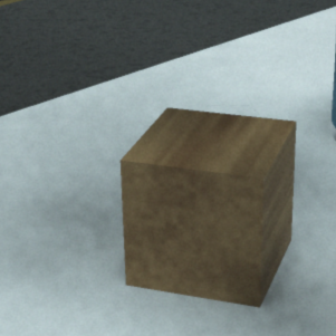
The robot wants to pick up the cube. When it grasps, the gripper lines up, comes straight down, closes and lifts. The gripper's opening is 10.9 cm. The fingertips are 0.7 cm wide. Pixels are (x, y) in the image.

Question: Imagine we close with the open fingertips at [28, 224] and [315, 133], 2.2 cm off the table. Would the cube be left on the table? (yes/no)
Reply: yes
